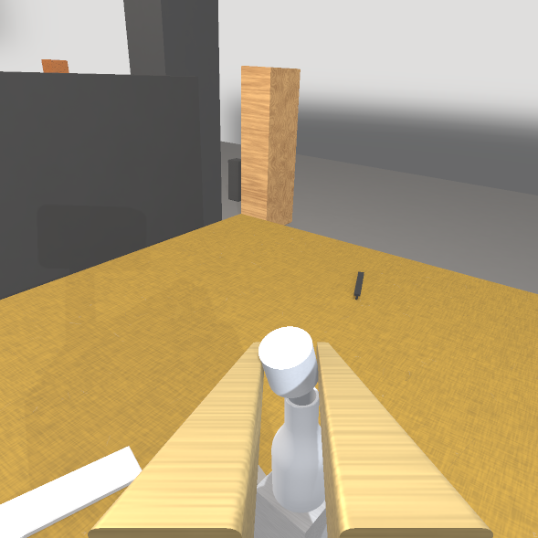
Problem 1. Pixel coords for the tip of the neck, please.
(301, 394)
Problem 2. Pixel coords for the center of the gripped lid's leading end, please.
(293, 376)
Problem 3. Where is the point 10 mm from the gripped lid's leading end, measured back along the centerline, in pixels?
(288, 356)
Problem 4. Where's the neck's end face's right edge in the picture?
(319, 395)
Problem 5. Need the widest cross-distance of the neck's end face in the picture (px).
35 px
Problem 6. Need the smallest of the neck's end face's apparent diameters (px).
26 px
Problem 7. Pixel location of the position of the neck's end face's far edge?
(301, 382)
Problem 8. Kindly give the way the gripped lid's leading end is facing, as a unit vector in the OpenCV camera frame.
[0.18, 0.77, 0.61]
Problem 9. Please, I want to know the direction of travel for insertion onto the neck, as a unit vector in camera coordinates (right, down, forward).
[0.00, 0.88, 0.48]
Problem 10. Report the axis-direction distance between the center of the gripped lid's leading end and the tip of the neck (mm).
12.3 mm
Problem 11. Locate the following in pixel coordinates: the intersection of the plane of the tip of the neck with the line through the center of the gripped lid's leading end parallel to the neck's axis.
(293, 404)
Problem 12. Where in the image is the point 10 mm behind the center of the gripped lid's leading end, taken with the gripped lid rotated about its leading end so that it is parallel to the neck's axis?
(294, 352)
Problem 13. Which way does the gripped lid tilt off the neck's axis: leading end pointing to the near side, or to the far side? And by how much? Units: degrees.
far side, 10°
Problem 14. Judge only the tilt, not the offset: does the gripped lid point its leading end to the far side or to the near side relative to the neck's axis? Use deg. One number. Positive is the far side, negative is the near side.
10
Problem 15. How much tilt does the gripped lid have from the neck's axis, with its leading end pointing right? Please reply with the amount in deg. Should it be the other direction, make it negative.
10
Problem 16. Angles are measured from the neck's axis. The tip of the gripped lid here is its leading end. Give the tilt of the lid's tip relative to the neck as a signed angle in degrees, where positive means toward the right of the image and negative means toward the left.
+10°
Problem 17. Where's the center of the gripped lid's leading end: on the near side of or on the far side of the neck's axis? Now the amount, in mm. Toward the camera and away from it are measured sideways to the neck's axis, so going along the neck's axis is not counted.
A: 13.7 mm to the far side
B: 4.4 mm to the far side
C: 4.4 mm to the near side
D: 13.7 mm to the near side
C
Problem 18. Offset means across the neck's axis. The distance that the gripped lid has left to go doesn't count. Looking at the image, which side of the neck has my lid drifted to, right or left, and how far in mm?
Left, 2.8 mm
